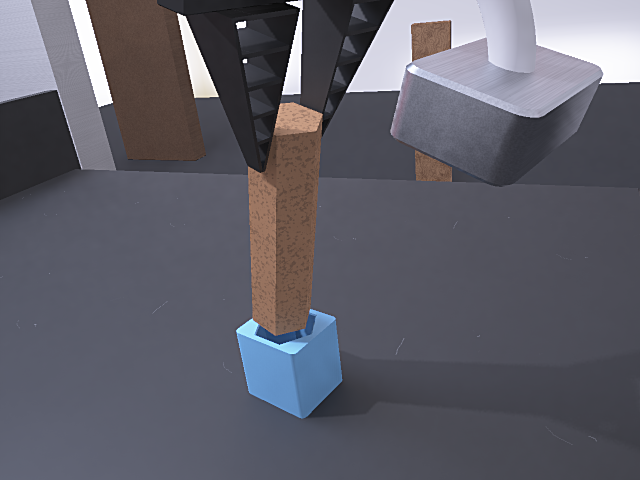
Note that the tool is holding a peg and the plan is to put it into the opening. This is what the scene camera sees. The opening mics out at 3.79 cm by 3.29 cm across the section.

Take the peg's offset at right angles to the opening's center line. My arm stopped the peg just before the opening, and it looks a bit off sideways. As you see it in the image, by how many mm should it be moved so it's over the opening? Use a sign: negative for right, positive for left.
-1 mm

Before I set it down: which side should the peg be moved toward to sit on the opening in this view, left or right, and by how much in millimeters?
Right, 1 millimeter

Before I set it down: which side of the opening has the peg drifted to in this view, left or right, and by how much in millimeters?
Left, 1 millimeter

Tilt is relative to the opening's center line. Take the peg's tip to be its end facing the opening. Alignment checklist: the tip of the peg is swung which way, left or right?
left

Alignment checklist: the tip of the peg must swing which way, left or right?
right

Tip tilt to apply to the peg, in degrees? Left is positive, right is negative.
-7°

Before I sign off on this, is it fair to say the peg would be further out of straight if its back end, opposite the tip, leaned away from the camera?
No

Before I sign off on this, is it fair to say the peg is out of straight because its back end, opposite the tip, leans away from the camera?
No

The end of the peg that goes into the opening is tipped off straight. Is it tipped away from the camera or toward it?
away
